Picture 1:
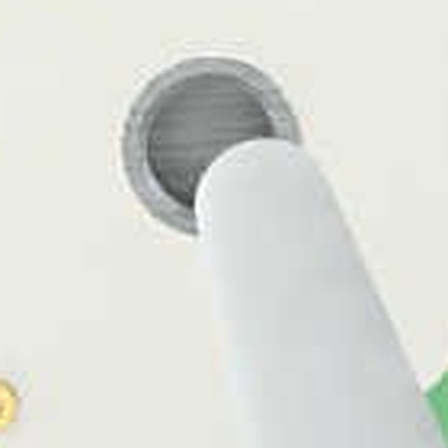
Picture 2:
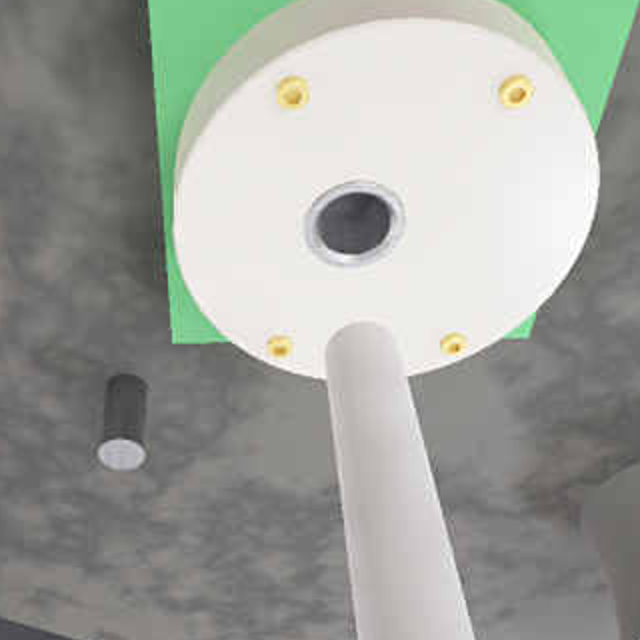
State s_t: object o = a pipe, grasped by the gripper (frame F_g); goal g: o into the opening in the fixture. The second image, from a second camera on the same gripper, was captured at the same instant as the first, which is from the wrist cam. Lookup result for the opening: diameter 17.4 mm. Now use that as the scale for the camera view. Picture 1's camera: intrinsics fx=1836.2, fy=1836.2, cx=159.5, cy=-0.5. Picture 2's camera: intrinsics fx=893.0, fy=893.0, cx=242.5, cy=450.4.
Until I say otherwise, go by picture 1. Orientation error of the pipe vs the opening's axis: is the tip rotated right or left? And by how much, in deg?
2.8° left
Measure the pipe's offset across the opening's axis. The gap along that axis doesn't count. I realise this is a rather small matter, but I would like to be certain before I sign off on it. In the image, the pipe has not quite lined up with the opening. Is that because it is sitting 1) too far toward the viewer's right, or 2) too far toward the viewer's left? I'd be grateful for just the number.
1
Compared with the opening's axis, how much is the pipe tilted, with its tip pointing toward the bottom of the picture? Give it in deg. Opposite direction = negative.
-12.9
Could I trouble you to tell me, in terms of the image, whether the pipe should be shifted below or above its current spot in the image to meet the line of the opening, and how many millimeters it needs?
Above, 3 mm
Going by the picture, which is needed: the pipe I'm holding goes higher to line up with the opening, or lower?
higher
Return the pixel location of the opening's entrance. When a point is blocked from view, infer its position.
[212, 147]
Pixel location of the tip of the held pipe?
[264, 205]
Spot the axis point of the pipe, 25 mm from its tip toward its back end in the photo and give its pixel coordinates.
[292, 291]
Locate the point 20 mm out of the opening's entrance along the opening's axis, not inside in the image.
[216, 159]
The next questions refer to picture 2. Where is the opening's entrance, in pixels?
[355, 228]
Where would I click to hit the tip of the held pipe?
[361, 354]
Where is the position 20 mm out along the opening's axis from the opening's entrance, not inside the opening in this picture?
[365, 281]
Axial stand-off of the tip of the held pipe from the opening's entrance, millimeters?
47 mm
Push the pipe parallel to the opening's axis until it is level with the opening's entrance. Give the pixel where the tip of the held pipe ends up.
[338, 217]
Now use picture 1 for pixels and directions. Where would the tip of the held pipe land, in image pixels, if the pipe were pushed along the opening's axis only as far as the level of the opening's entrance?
[245, 168]
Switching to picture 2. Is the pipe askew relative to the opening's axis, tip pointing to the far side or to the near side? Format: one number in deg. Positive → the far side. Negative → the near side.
13.2
